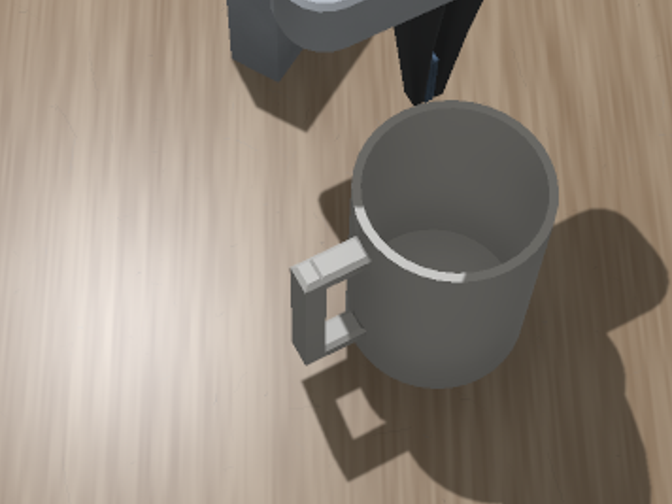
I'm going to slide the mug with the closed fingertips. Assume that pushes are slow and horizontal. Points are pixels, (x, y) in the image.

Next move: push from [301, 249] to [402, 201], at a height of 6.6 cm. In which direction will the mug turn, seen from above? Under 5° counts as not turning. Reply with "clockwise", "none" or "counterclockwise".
clockwise
